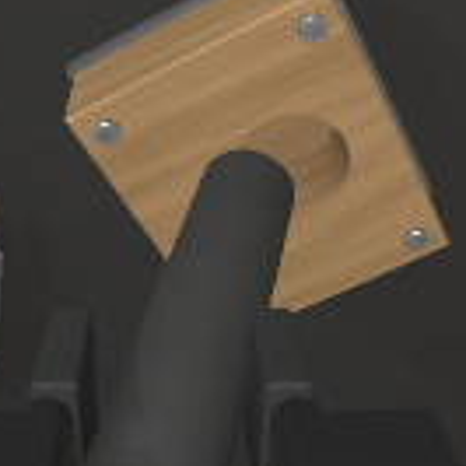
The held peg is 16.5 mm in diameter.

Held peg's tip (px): (247,191)
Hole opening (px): (293,165)
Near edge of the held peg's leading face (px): (239,149)
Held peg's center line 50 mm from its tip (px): (179,401)
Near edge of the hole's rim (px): (284,115)
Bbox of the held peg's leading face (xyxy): [201, 149, 294, 230]
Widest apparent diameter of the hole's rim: 116 px
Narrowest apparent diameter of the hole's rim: 98 px
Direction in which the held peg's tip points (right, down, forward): [0.24, -0.58, 0.78]
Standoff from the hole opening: 9.2 mm
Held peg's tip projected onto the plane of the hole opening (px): (243,163)

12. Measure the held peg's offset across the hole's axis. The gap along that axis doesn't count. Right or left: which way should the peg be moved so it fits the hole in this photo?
right

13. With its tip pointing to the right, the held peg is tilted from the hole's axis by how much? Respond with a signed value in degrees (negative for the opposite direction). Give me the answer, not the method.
14

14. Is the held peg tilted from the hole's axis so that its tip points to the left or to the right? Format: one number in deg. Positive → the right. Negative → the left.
14

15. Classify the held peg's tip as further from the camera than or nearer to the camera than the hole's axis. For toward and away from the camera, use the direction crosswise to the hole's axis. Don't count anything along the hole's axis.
Nearer

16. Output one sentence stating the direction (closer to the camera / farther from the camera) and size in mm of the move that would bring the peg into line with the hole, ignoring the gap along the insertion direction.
Move it 2.3 mm farther from the camera.
